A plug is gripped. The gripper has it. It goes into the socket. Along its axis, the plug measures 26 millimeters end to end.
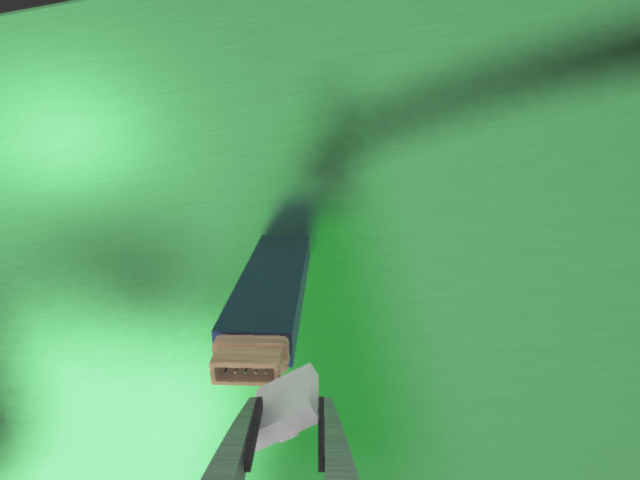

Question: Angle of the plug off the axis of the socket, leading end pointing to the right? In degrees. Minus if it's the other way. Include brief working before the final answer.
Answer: Leading end at (288, 381)
20 mm back along its center line: (283, 417)
If it were straight, that would be at (281, 420)
The difference has a component of 1.1 px to the right
At about 2.87 px/mm, that's 1.1 / 2.87 = 0.4 mm
Its tail end leans asin(0.4 / 20) = 1° that way, so its leading end points to the left
Final answer: -1

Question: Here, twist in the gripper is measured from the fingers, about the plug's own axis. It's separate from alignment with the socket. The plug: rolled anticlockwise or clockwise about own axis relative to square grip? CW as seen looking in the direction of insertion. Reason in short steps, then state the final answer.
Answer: Across its leading end, its midline runs from (262, 393) to (314, 368)
Square in the fingers, that would run from (257, 381) to (318, 381)
So it's rolled about 29° anticlockwise
Final answer: Anticlockwise

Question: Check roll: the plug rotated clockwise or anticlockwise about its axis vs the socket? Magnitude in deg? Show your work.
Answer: Across its leading end, its midline runs from (262, 393) to (314, 368)
Matched to the socket, that would run from (257, 381) to (318, 381)
So it's rolled about 29° anticlockwise
Final answer: 29° anticlockwise

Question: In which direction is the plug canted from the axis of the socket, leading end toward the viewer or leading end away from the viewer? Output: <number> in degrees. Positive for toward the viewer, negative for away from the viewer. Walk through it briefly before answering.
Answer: If it were straight, the plug would be seen about 40° from end-on
It's seen about 36° from end-on
Its tail end leans 40 - 36 = 4° toward the viewer, so its leading end points away from the viewer
Final answer: -4
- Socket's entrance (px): (244, 375)
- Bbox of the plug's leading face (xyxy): [257, 361, 318, 400]
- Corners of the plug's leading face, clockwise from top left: (257, 387), (310, 361), (318, 374), (266, 400)
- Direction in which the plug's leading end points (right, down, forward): [0.00, -0.28, 0.96]
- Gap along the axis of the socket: 2.8 mm
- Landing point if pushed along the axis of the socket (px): (288, 376)
